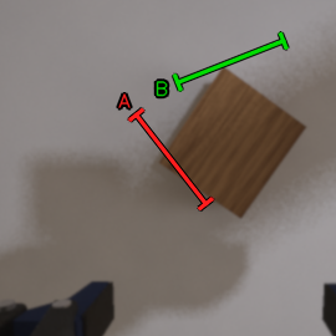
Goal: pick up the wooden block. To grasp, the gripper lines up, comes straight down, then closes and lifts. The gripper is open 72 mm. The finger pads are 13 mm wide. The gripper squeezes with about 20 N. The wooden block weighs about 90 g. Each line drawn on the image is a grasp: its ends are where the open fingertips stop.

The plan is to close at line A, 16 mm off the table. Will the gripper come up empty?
Yes
